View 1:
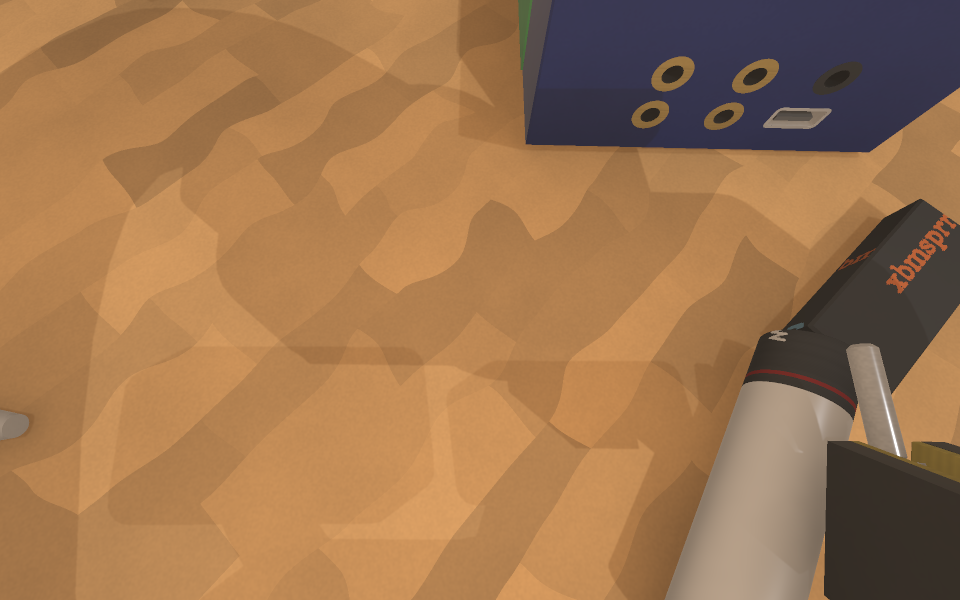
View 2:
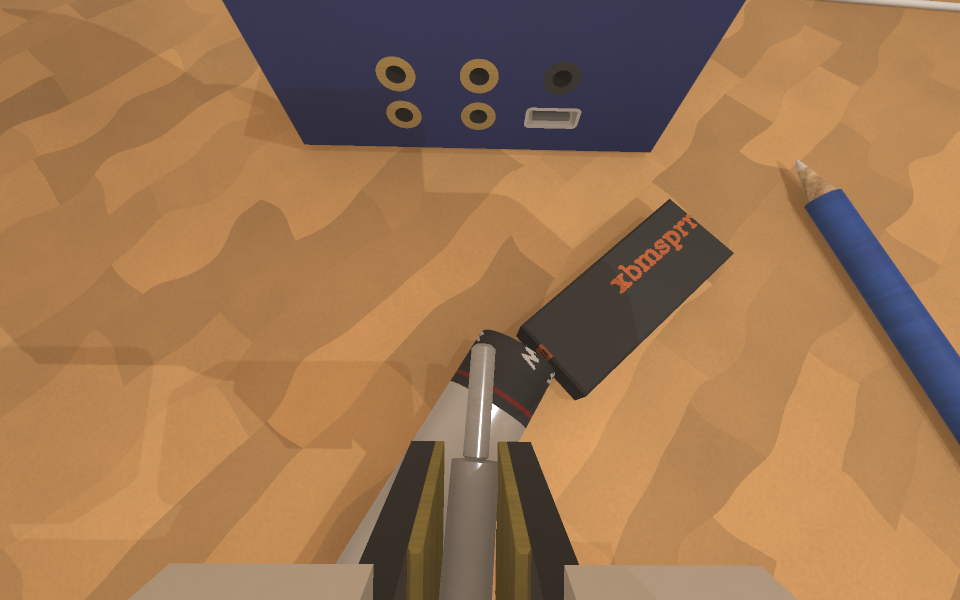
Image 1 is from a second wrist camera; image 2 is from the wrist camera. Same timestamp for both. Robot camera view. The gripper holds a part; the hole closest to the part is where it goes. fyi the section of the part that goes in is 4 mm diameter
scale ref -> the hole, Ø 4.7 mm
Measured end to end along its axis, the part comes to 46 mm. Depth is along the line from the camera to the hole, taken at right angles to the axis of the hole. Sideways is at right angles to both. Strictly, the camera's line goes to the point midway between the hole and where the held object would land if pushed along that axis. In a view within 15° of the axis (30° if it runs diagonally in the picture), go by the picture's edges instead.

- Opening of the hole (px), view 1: [754, 76]
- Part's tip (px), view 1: [861, 345]
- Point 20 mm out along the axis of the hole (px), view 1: [776, 146]
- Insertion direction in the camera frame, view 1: [0.01, -0.94, 0.34]
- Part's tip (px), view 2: [483, 345]
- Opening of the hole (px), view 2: [479, 76]
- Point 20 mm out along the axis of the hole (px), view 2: [478, 146]
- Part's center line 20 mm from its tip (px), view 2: [474, 474]
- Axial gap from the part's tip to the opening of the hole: 63.7 mm
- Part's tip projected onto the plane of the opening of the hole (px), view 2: [485, 67]
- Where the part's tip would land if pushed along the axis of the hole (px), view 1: [768, 67]
